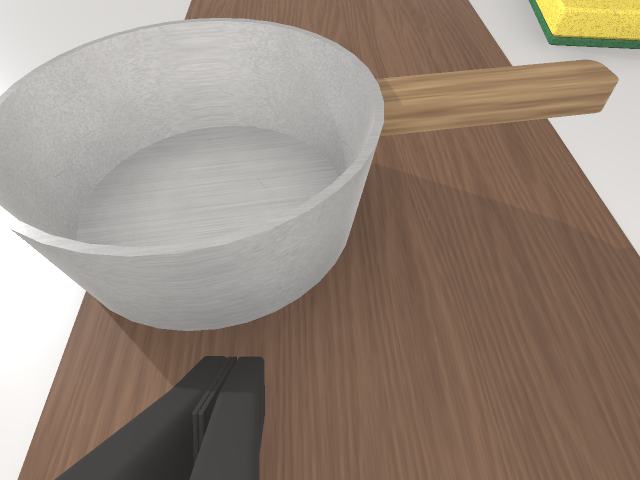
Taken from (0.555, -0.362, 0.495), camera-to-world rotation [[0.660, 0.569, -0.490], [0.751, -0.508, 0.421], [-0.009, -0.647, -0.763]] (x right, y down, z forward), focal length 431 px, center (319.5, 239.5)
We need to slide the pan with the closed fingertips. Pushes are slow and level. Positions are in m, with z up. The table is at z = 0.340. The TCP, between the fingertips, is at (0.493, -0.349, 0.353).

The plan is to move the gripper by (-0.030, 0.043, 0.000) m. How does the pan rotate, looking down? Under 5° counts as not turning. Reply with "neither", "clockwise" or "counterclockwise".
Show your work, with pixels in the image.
The push goes from (233, 388) to (280, 266).
In the image, it goes mostly up.
The center of mass is at (220, 174). Projected to the push's height, it's at (224, 188).
The push's line passes right of the center of mass.
Pushing up, right of the center of mass, turns it counterclockwise.
Answer: counterclockwise
